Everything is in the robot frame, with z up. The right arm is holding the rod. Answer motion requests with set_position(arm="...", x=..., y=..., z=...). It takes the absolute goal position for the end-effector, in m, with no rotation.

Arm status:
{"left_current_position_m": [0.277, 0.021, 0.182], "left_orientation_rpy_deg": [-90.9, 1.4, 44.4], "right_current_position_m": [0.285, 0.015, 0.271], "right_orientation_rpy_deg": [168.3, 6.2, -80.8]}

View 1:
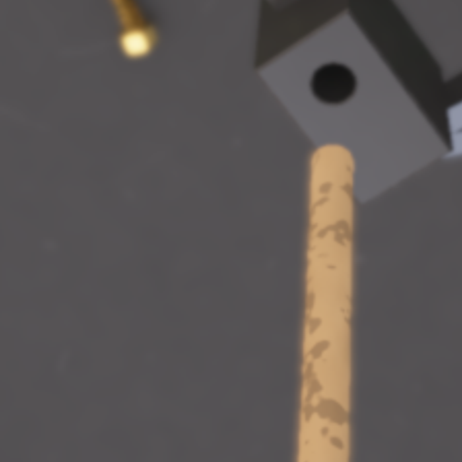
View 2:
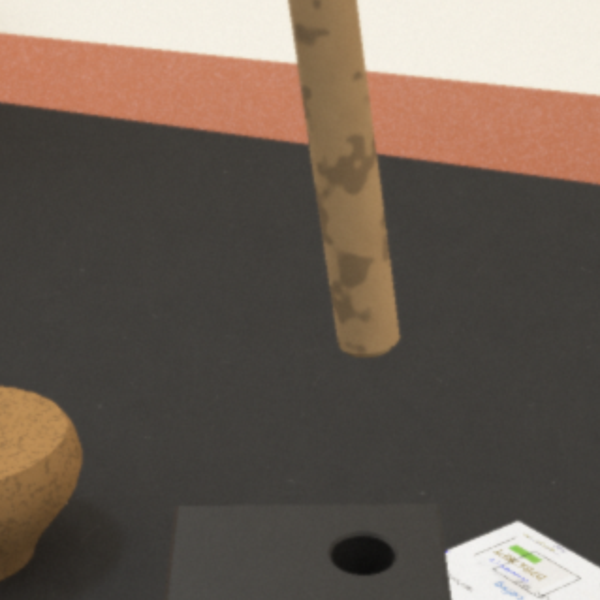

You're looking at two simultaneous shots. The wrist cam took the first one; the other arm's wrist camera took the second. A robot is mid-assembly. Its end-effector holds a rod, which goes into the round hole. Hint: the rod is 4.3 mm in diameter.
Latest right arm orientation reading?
[168.3, 6.2, -80.8]

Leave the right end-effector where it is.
set_position(arm="right", x=0.285, y=0.015, z=0.271)
